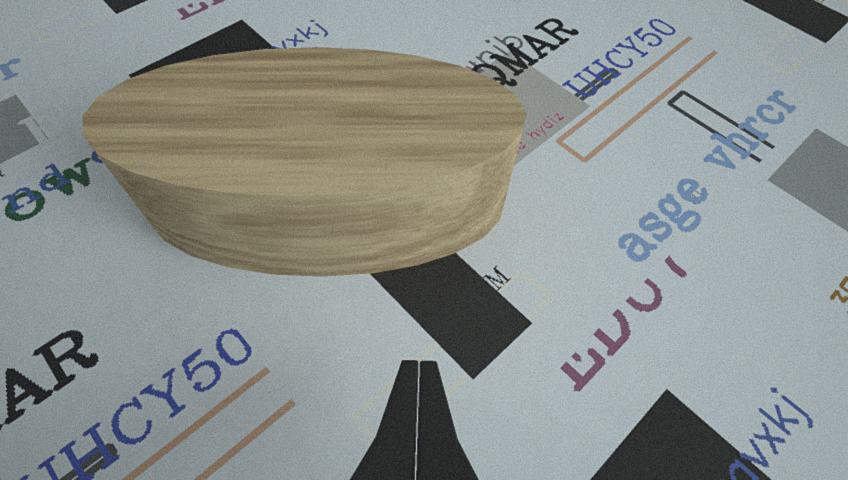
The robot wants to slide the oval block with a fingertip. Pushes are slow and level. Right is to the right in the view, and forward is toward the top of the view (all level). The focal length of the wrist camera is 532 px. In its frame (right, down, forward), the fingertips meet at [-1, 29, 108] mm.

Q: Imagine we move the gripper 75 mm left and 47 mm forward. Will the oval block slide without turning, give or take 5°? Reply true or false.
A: true
